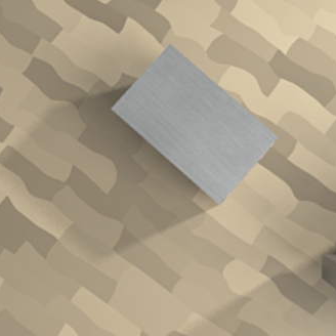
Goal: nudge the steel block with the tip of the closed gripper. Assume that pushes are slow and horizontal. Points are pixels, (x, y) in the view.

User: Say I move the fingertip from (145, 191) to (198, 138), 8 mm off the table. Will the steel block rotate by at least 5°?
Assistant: No.
